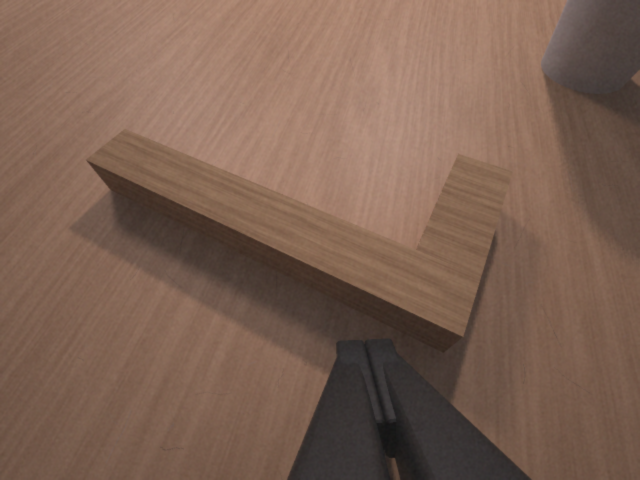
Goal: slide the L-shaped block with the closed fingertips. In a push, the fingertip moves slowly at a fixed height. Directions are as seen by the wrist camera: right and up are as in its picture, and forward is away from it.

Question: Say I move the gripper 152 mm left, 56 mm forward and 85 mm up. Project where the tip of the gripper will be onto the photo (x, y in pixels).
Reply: [49, 149]

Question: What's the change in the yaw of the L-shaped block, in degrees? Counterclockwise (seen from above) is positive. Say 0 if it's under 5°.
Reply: 0
